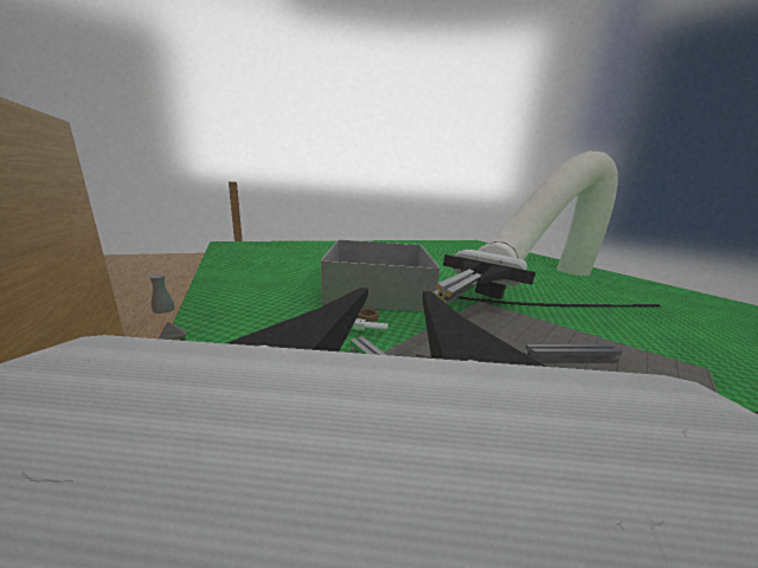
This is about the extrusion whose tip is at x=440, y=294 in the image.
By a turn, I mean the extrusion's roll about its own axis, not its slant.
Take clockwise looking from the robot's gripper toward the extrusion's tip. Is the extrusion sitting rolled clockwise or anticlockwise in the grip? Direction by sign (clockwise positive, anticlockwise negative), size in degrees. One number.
-18.1
